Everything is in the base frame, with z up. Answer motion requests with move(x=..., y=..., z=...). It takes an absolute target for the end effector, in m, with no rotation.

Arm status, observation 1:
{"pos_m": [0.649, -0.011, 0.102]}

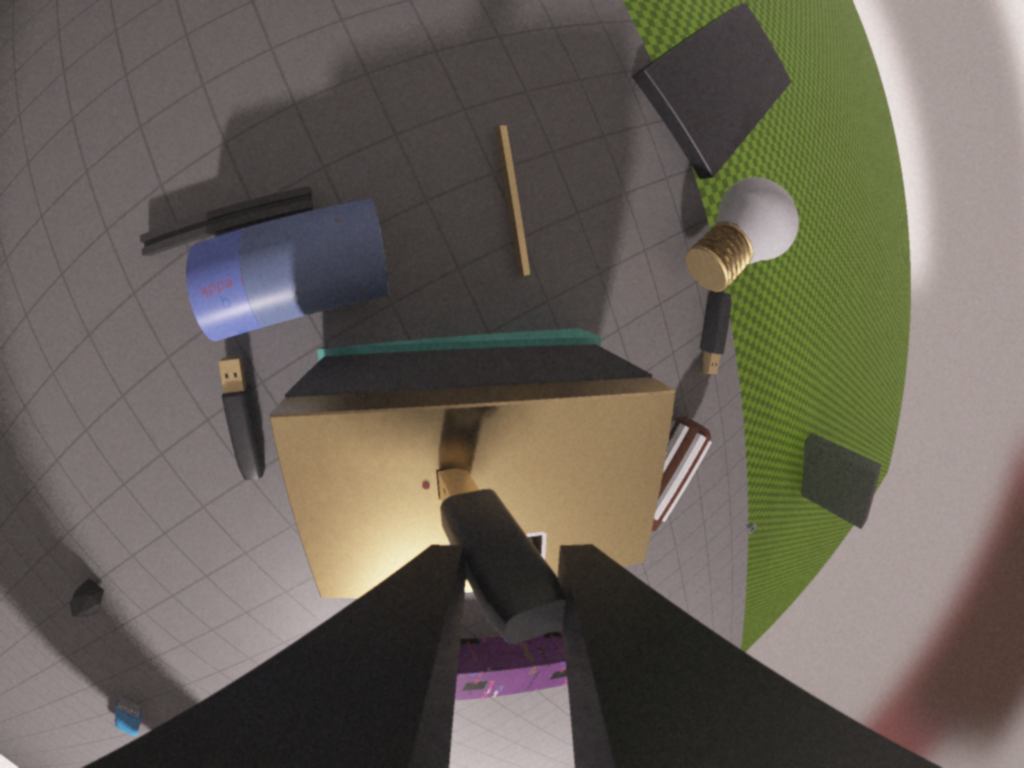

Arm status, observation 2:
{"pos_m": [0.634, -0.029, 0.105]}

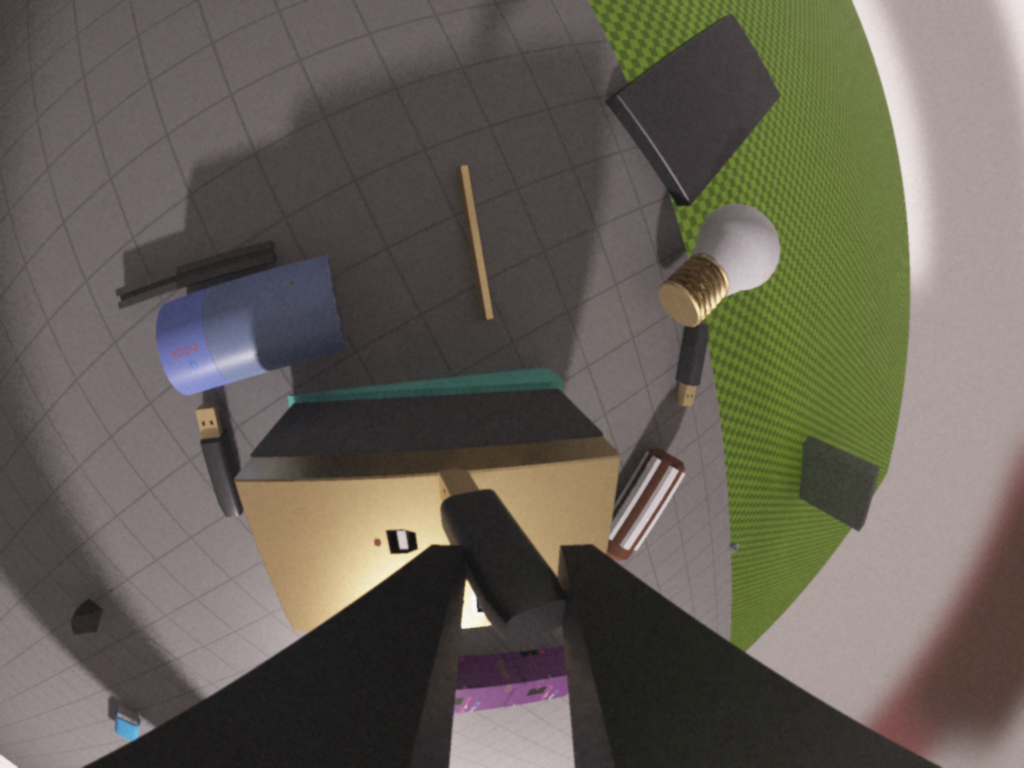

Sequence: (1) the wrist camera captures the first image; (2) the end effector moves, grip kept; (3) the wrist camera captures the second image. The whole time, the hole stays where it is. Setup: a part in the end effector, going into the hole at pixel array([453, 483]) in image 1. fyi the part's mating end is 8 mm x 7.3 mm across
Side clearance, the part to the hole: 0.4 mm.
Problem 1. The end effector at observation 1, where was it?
[0.649, -0.011, 0.102]
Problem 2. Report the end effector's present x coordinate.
0.634 m
